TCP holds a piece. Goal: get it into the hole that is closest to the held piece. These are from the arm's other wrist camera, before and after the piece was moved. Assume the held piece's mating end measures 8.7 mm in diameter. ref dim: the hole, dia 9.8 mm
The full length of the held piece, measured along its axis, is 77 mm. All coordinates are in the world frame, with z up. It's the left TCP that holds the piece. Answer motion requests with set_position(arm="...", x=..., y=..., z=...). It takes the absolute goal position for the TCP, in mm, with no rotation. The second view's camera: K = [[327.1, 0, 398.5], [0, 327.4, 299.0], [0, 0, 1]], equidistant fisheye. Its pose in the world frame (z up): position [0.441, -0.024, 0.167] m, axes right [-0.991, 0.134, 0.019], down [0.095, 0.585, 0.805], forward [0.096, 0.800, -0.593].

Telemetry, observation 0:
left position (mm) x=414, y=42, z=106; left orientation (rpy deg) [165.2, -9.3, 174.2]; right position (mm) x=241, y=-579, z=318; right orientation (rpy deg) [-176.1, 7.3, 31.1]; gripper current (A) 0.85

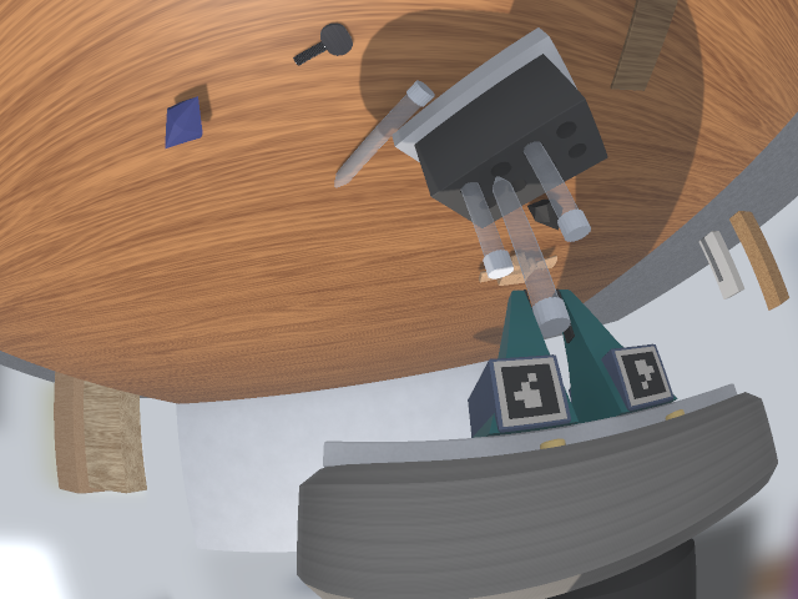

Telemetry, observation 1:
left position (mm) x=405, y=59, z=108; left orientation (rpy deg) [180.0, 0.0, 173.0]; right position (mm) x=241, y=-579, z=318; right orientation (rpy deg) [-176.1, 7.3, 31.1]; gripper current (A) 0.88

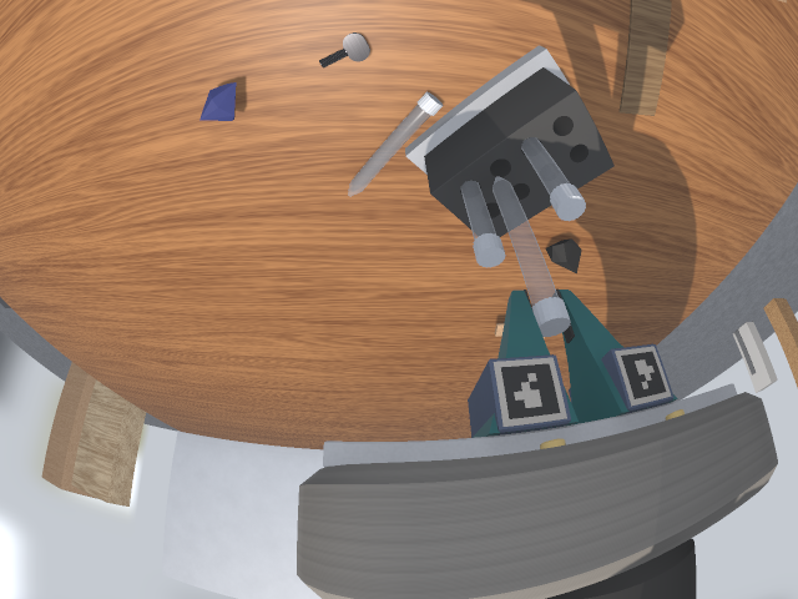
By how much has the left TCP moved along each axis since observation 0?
x=-9, y=17, z=2
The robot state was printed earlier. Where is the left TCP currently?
x=405, y=59, z=108
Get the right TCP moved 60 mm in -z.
set_position(arm="right", x=241, y=-579, z=258)
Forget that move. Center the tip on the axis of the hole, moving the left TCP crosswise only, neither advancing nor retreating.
set_position(arm="left", x=404, y=54, z=108)
